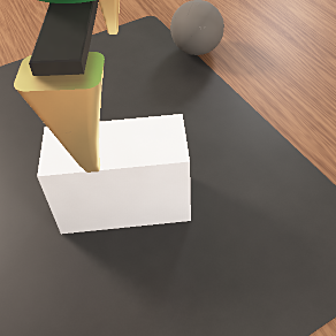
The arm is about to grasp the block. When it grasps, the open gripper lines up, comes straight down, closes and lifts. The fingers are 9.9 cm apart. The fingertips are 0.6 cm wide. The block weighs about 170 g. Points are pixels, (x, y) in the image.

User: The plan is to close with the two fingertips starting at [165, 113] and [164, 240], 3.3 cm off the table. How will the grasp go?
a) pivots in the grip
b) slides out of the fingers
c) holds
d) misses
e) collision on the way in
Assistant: c
